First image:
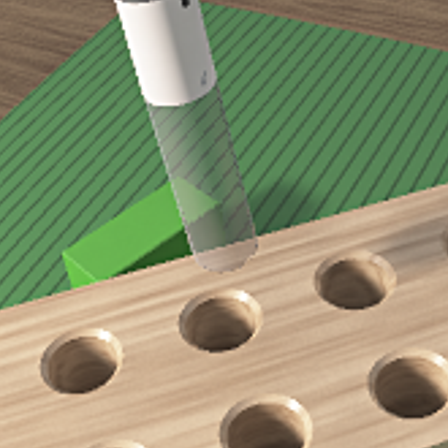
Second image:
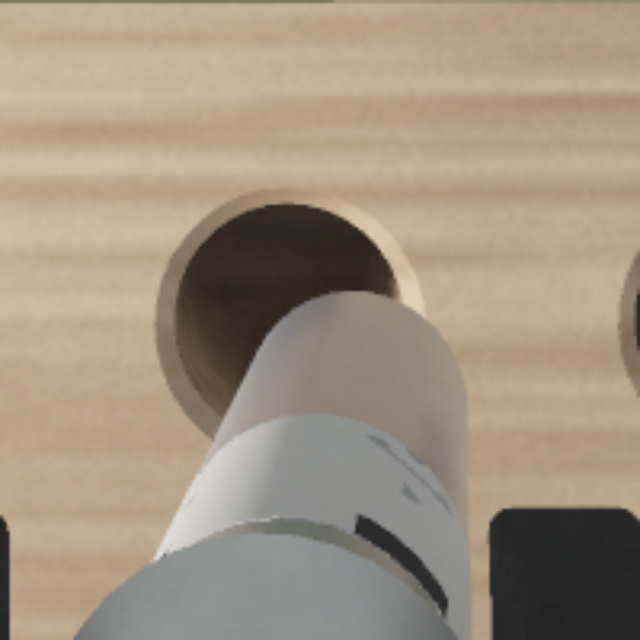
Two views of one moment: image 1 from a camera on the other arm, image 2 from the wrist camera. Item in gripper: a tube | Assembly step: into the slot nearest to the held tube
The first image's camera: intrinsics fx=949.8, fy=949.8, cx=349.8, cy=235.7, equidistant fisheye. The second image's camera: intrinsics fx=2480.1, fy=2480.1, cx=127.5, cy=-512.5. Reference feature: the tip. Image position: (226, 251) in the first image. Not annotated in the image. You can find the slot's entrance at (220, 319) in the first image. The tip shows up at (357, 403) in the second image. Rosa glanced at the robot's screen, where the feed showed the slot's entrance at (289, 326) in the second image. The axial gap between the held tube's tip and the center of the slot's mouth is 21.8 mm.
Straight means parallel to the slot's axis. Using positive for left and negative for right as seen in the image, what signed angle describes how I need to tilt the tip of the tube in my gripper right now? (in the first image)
6°
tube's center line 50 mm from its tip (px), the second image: (313, 599)
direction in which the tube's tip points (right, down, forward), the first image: [0.12, 0.73, 0.67]
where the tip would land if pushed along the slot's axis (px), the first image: (236, 316)

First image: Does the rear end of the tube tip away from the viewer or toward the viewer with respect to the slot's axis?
away

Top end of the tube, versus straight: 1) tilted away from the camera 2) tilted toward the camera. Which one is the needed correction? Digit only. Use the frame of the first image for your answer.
2
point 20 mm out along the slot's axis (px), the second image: (296, 390)

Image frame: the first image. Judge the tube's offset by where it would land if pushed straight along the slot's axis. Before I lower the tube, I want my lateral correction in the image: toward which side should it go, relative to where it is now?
The left.

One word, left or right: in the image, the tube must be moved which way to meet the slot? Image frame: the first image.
left
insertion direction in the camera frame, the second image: [0.04, 0.12, 0.99]
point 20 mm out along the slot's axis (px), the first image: (210, 260)
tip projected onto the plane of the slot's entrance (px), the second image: (342, 331)

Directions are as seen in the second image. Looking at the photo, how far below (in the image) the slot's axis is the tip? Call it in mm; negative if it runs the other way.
0
